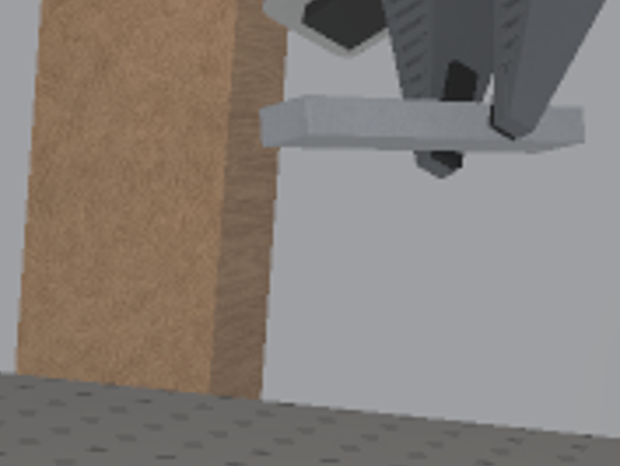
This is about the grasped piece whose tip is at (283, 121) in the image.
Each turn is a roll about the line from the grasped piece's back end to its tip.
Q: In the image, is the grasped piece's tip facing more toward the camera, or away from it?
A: toward
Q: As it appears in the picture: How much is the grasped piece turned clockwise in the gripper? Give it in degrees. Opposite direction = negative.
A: 11
